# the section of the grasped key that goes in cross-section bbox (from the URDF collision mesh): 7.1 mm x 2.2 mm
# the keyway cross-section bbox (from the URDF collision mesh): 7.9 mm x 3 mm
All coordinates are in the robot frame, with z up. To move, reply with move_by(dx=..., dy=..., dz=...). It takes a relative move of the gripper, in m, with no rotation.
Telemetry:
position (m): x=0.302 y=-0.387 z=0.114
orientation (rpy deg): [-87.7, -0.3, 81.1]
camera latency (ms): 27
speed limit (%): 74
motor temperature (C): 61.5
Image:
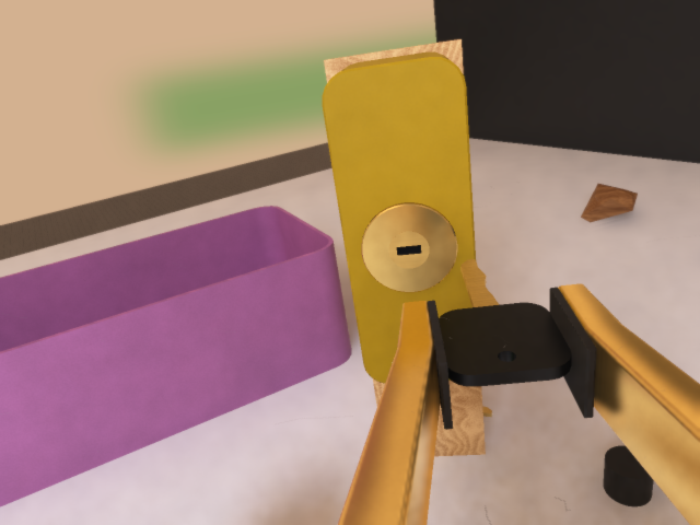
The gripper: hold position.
move_by(dx=0.000, dy=0.000, dz=0.000)
